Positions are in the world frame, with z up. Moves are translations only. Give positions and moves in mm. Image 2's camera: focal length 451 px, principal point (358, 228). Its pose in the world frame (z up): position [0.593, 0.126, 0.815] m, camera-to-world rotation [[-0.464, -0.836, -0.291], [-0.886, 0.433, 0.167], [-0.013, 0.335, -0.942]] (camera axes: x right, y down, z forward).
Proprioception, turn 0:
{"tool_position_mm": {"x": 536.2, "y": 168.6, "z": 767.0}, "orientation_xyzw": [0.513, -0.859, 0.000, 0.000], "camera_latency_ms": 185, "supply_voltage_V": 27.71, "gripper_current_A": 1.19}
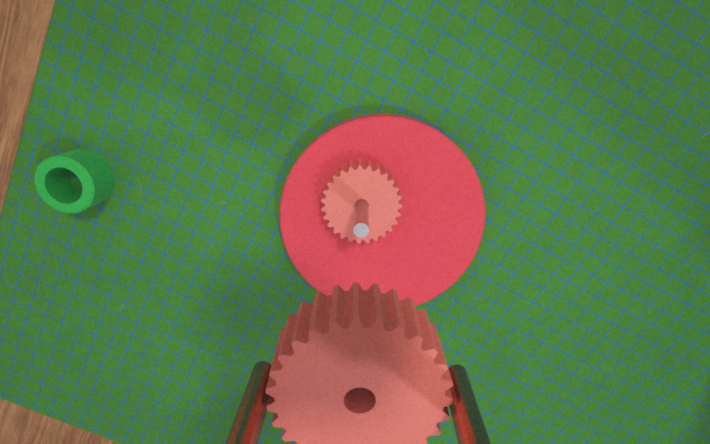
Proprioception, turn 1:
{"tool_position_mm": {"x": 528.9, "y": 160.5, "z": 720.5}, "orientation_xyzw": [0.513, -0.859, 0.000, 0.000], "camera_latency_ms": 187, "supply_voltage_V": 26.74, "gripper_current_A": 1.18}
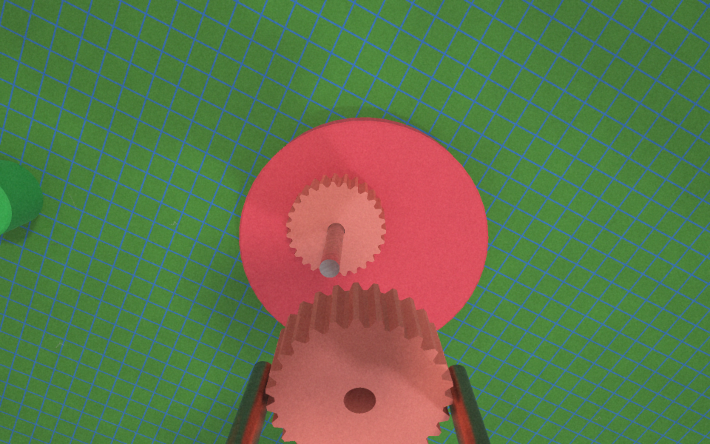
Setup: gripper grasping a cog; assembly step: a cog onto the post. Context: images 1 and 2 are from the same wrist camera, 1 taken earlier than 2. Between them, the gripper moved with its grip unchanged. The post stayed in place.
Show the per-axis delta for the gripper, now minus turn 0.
{"x": -7.3, "y": -8.1, "z": -46.5}
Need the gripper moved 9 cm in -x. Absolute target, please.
{"x": 438.9, "y": 160.5, "z": 720.5}
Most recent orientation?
[0.513, -0.859, 0.000, 0.000]
